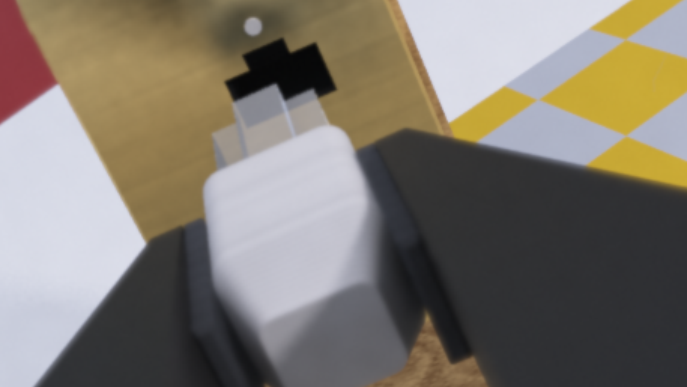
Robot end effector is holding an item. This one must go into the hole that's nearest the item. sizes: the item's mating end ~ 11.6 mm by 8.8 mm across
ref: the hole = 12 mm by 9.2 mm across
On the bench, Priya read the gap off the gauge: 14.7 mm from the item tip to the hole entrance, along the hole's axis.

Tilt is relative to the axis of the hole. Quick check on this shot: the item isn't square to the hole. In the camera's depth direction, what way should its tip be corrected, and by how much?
Toward the camera, 3°
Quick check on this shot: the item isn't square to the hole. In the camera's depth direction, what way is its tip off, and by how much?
Away from the camera, 3°
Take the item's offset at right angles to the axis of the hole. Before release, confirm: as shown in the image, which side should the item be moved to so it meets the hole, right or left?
Right
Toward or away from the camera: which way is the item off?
Toward the camera
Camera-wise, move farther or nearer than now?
Farther
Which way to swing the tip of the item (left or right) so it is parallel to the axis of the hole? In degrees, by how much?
1 deg right
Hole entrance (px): (280, 85)
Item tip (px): (274, 136)
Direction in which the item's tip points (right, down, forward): [-0.05, -0.25, 0.97]
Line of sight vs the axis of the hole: 26 deg
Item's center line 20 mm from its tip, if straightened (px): (300, 244)
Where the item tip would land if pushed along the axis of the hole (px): (260, 78)
